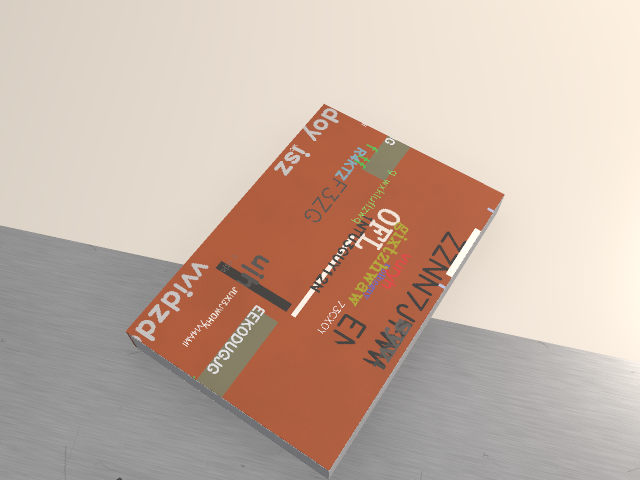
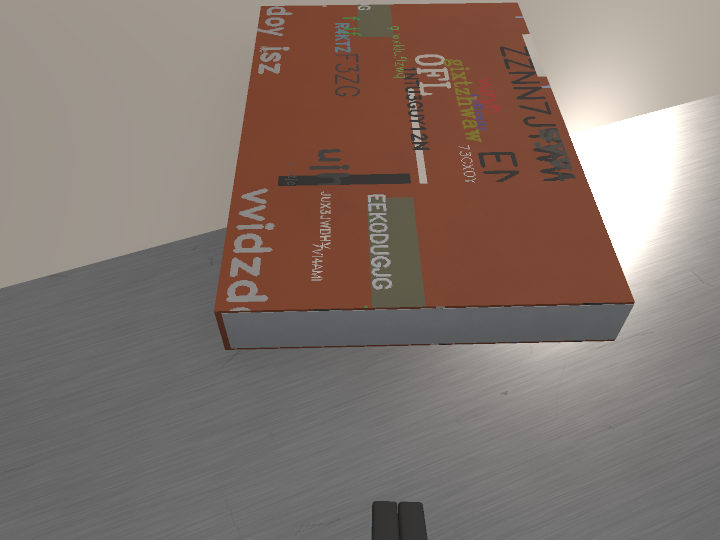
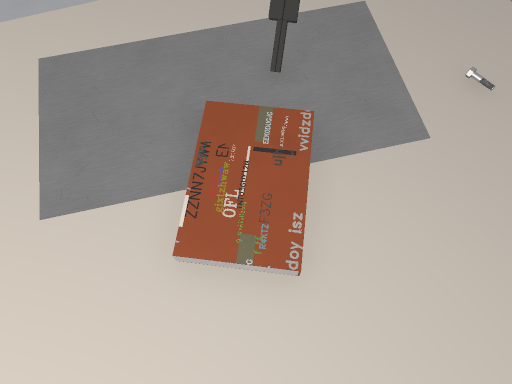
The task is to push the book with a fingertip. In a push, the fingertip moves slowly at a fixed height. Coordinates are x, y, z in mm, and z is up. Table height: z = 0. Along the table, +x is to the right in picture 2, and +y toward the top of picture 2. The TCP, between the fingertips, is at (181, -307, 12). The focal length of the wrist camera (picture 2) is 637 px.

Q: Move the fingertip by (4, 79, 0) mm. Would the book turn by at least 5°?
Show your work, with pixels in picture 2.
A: The push goes from (397, 518) to (399, 280).
In picture 2, it goes mostly up.
The center of mass is at (402, 139).
The push's line passes through the center of mass.
Pushing up, through the center of mass, slides it with almost no turn.
Answer: No.
